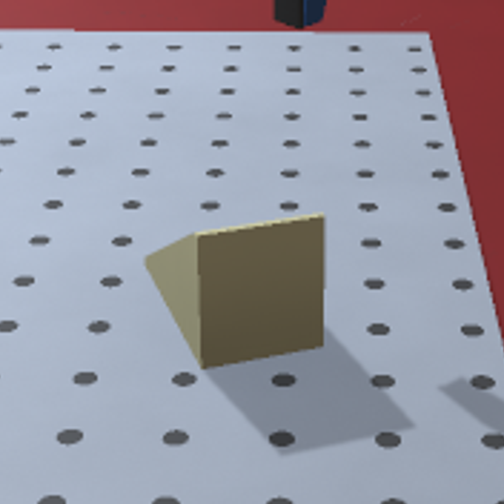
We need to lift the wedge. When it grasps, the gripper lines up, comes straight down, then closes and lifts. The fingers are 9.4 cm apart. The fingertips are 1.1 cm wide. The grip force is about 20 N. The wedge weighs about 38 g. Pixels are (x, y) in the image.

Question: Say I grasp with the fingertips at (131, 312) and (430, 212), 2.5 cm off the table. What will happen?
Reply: It's held firmly, and lifts cleanly.
